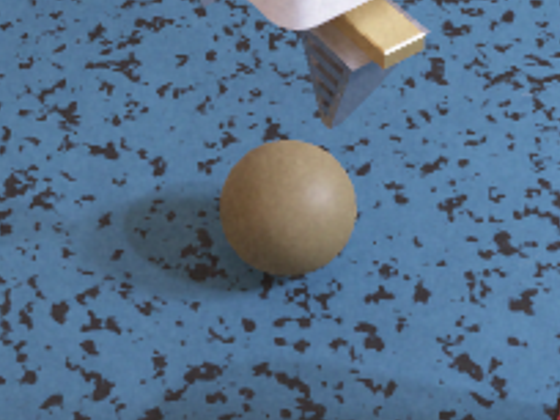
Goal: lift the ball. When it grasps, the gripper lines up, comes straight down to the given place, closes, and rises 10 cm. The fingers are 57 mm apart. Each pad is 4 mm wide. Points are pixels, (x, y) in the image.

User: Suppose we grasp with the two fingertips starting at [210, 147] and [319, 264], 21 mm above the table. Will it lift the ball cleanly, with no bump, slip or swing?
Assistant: Yes
